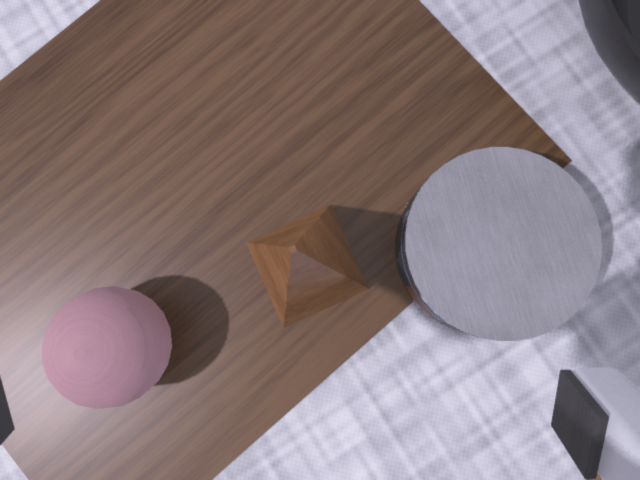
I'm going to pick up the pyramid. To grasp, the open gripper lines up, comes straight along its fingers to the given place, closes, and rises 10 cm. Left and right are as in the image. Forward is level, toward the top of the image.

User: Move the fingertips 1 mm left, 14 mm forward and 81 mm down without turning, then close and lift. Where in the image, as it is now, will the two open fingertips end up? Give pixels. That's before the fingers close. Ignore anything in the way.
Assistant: (153, 311) and (446, 308)

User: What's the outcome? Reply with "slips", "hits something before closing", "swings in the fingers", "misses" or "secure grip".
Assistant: misses
